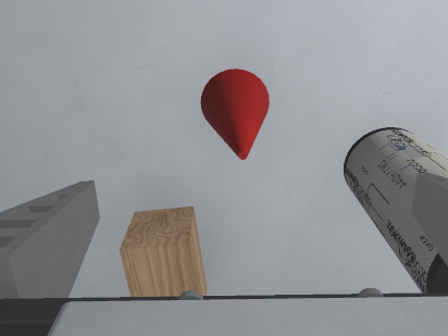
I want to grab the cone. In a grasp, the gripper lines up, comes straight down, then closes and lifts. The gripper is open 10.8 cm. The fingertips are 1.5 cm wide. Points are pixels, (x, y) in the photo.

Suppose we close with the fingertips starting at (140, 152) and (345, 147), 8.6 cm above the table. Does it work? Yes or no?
Yes
